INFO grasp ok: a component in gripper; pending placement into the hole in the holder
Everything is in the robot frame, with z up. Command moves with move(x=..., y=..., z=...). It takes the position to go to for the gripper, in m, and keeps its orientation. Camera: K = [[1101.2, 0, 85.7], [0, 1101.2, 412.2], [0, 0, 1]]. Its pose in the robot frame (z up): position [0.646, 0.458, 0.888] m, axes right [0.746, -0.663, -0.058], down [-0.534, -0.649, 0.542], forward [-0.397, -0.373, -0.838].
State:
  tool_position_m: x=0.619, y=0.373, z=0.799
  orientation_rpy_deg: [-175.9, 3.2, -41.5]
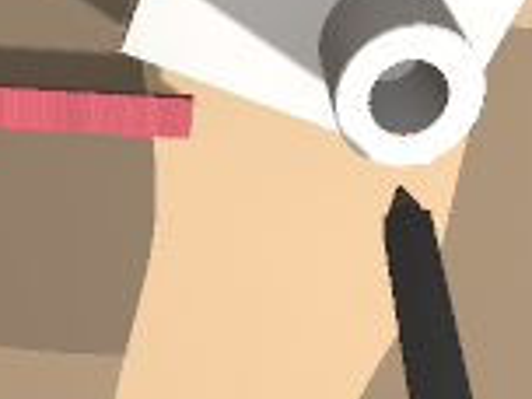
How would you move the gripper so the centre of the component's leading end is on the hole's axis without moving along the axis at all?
move(x=0.628, y=0.383, z=0.800)

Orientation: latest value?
[-175.9, 3.2, -41.5]

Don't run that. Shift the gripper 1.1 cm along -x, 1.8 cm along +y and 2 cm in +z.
move(x=0.608, y=0.391, z=0.819)
